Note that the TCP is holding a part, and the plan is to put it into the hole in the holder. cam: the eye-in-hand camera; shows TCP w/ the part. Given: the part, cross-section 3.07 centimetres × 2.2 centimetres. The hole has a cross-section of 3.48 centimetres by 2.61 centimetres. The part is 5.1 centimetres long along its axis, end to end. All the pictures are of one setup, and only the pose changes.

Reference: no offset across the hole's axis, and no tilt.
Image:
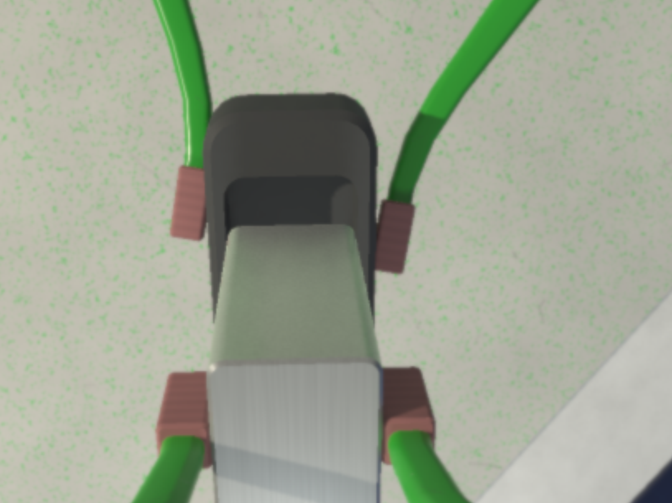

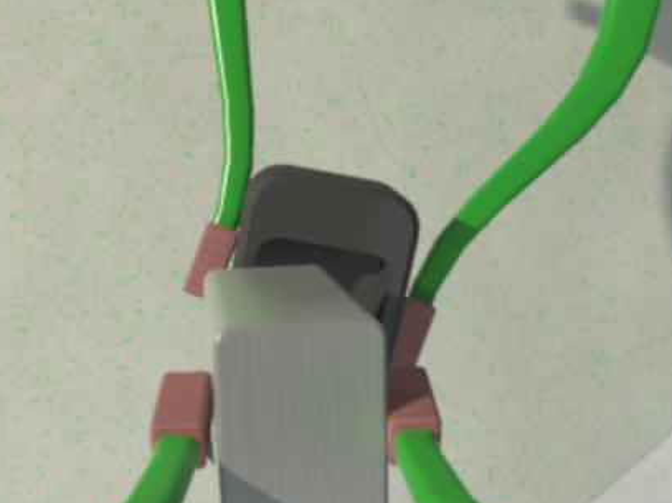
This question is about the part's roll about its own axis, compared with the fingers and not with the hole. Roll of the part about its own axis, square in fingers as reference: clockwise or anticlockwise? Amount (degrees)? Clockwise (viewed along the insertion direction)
0°
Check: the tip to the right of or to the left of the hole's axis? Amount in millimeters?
8.2 mm left
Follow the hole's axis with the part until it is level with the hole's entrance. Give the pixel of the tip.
x=267, y=335
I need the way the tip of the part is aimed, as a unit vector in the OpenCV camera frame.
[-0.12, -0.21, 0.97]
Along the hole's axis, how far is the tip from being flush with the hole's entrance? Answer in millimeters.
10.1 mm

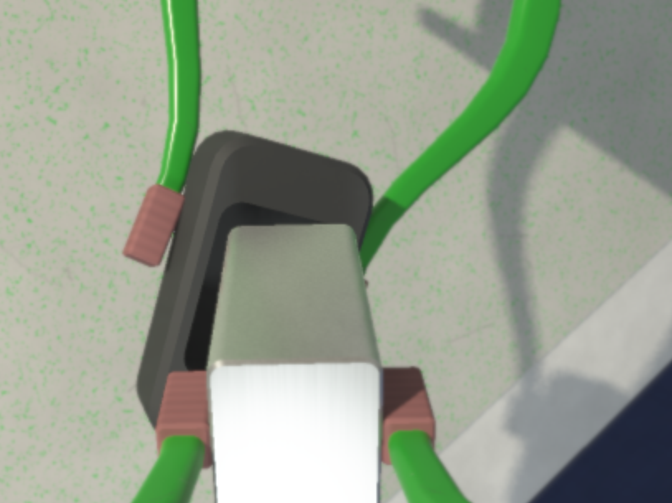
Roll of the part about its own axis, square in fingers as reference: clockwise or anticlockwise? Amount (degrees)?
0°
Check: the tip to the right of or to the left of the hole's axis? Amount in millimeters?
1.1 mm right
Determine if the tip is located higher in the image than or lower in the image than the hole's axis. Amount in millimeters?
2.4 mm higher
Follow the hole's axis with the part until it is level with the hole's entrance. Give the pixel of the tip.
x=271, y=288
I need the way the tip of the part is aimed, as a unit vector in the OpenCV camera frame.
[-0.02, -0.44, 0.90]
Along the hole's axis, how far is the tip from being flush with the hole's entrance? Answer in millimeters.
13.5 mm

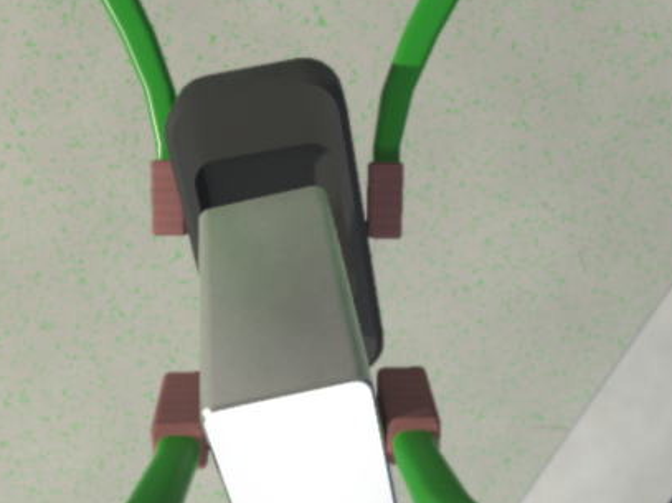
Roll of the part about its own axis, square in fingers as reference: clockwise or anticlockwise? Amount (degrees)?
11° anticlockwise
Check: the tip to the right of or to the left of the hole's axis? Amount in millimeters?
0.4 mm right
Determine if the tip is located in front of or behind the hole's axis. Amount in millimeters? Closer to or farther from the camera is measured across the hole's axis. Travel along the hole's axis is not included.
0.4 mm behind
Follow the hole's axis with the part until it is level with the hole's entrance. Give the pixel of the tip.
x=280, y=242
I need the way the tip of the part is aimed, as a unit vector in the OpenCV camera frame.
[-0.09, -0.60, 0.80]
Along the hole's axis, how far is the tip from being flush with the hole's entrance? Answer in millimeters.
14.5 mm

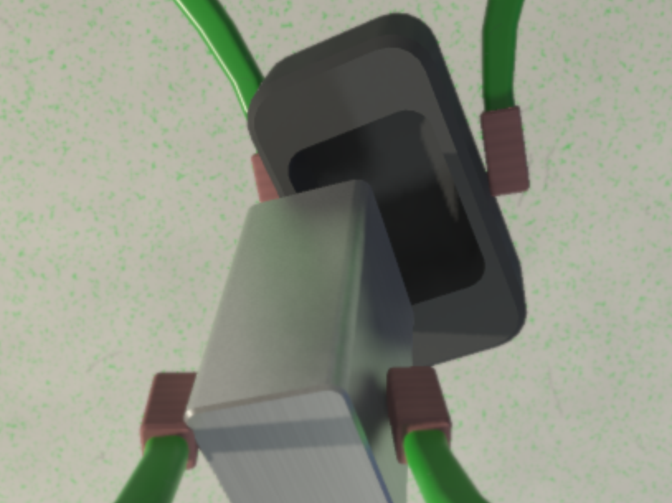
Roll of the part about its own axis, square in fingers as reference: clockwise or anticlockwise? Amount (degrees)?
18° anticlockwise
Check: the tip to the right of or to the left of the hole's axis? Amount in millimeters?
7.8 mm left
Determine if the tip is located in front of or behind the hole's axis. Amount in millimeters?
7.7 mm behind
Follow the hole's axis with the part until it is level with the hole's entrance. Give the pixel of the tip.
x=336, y=249
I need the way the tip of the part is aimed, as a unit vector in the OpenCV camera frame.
[0.12, -0.63, 0.77]
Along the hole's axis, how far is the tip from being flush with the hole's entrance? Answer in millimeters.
6.0 mm

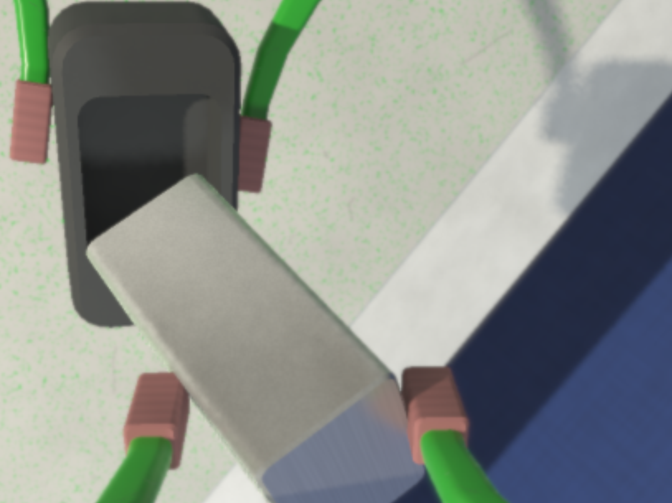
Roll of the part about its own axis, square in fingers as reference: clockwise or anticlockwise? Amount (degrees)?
16° anticlockwise
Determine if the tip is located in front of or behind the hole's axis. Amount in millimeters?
2.8 mm behind
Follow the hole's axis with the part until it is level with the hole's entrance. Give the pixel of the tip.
x=153, y=199
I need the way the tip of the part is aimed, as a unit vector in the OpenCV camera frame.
[-0.55, -0.60, 0.58]
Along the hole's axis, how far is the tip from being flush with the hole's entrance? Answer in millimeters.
27.1 mm

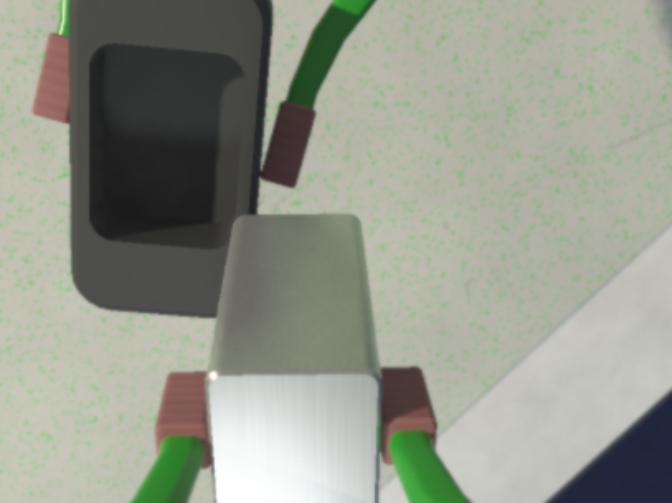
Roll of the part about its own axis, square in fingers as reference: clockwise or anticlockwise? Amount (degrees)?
0°
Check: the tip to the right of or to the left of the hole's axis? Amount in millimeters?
26.9 mm right
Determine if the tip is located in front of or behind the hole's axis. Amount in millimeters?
19.4 mm behind
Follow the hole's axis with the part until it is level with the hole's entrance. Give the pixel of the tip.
x=298, y=277
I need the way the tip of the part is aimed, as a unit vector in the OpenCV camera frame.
[0.01, -0.49, 0.87]
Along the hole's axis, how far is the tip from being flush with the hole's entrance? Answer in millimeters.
7.6 mm

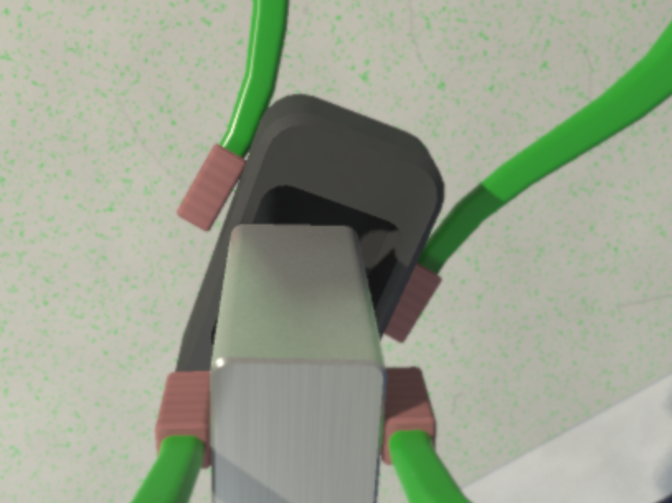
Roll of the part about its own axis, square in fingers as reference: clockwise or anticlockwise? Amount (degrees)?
3° clockwise
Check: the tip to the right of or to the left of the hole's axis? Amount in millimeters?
2.3 mm left
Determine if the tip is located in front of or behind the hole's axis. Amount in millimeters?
2.5 mm behind
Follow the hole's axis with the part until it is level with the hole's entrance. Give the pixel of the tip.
x=292, y=305
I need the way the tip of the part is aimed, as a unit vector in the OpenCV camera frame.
[-0.02, -0.44, 0.90]
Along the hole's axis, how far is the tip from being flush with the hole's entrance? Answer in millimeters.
0.1 mm
